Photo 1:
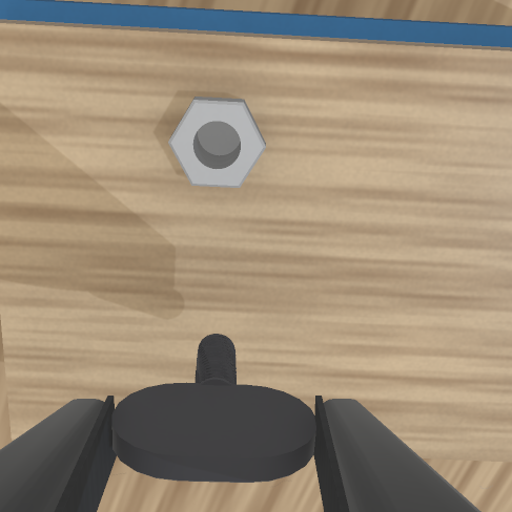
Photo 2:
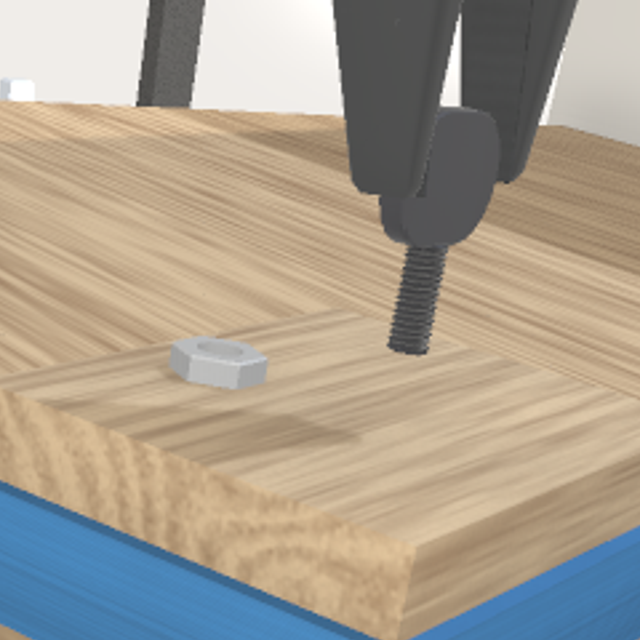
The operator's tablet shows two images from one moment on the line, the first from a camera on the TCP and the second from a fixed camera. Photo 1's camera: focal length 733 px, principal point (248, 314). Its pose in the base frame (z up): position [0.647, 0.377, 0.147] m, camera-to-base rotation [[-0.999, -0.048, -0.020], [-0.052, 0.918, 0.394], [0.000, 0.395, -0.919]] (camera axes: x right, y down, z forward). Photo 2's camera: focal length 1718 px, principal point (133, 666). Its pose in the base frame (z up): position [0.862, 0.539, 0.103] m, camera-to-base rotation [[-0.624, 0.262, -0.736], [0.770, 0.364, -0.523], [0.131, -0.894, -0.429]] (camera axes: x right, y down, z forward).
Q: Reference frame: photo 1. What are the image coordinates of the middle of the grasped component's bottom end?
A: (216, 350)
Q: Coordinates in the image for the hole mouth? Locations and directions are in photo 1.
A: (217, 145)
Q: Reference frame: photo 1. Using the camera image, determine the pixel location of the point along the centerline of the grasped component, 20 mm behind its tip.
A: (214, 415)
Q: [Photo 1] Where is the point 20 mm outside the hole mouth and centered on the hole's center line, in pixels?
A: (210, 174)
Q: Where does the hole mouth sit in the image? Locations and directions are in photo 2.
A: (220, 348)
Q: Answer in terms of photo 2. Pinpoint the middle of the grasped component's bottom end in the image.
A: (406, 350)
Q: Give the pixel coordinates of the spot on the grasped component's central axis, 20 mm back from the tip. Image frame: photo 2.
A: (436, 204)
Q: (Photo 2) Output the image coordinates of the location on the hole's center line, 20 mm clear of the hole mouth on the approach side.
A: (241, 214)
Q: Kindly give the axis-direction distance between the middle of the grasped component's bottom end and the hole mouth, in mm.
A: 7.9
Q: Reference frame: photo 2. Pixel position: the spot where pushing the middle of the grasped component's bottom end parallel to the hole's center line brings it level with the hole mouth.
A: (395, 404)
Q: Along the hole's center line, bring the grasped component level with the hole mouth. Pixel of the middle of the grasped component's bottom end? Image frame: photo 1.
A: (218, 329)
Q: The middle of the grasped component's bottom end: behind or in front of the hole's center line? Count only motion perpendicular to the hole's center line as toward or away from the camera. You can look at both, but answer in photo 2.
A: in front
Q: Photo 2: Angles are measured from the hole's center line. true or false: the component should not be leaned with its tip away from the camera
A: false
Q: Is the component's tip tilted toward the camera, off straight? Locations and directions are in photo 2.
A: Yes.
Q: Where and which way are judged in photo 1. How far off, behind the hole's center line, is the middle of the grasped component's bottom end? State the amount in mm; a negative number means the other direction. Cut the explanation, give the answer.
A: 30.0
